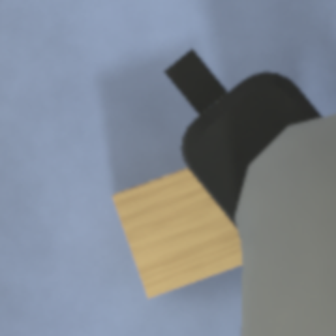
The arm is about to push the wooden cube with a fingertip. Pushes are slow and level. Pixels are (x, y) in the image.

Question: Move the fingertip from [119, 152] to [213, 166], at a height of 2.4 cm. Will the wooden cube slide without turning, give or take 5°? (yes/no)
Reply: no
